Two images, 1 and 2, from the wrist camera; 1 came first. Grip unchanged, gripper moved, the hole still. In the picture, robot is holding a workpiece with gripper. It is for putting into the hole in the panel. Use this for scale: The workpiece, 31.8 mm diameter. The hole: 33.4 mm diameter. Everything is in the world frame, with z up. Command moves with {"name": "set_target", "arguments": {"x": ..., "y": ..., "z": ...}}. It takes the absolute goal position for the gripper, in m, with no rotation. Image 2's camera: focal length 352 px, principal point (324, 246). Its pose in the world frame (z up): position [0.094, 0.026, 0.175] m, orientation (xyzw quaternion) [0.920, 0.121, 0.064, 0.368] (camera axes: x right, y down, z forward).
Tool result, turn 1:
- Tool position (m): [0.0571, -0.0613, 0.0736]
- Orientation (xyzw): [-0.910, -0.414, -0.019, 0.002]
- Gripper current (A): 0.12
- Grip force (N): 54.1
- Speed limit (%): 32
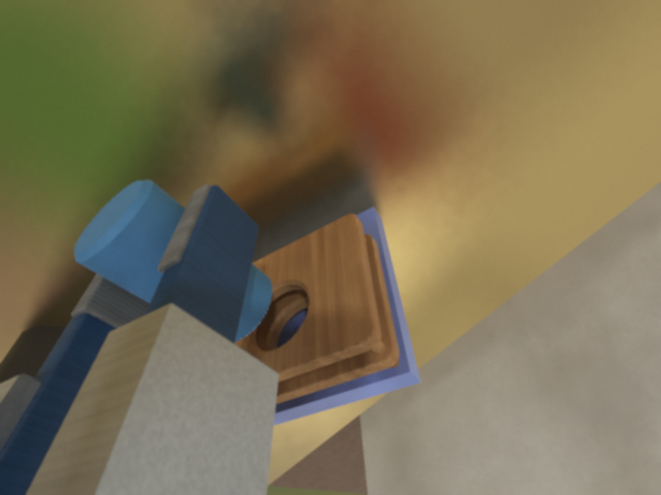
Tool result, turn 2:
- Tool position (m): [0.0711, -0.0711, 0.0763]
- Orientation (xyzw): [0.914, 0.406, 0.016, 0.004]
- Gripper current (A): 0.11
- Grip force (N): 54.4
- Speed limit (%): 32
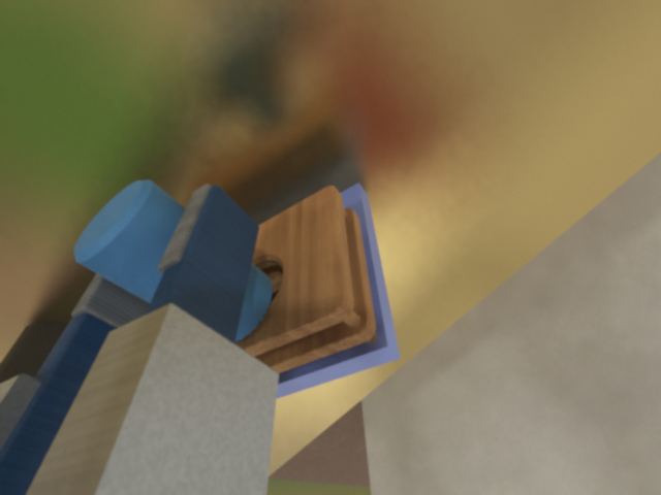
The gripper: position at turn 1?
[0.0571, -0.0613, 0.0736]
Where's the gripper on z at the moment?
0.0763
